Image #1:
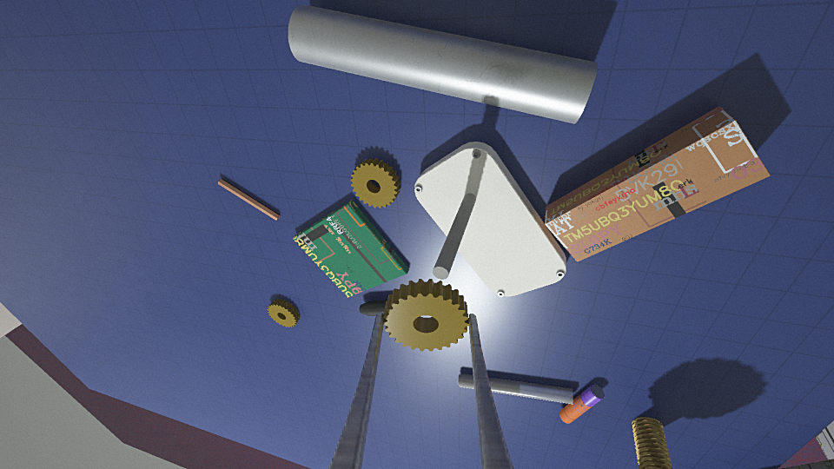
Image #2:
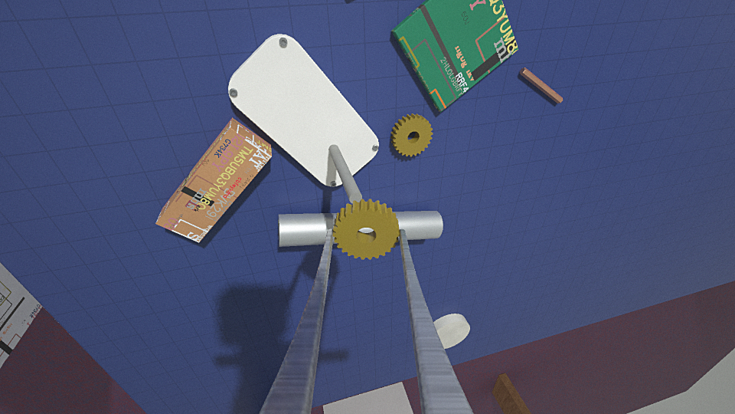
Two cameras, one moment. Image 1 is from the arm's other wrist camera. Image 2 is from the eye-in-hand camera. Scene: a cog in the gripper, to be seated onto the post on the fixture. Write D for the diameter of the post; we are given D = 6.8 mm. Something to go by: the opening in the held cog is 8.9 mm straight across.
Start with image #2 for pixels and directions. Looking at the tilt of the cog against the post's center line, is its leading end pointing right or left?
right

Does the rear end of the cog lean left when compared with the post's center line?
yes

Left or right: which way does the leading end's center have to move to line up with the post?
right

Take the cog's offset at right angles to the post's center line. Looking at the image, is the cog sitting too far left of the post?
Yes

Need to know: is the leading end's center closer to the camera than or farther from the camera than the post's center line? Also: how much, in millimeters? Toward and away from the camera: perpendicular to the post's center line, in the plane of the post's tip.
farther, 1 mm

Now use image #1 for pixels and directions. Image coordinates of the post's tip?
(440, 273)

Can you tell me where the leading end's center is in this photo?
(426, 309)

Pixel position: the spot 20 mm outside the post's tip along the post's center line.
(426, 308)

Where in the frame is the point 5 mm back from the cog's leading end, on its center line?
(425, 319)

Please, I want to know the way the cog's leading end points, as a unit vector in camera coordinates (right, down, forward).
[0.05, -0.58, 0.81]

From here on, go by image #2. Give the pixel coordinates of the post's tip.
(355, 198)

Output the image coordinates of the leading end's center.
(366, 225)

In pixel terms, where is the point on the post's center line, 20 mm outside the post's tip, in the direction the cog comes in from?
(366, 221)

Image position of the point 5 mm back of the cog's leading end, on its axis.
(366, 232)

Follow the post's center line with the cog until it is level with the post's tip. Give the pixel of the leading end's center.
(355, 200)

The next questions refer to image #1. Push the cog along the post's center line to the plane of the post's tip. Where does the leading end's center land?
(441, 270)
